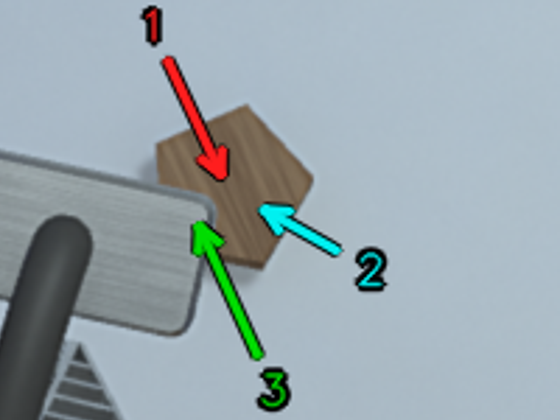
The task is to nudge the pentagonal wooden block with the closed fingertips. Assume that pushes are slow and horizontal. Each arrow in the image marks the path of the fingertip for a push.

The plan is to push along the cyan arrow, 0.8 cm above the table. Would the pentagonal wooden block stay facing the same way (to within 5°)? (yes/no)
yes

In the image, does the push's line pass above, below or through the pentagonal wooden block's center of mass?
Through it

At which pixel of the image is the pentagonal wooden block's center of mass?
[228, 190]

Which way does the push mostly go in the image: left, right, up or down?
left

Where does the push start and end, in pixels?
From [336, 250] to [265, 210]
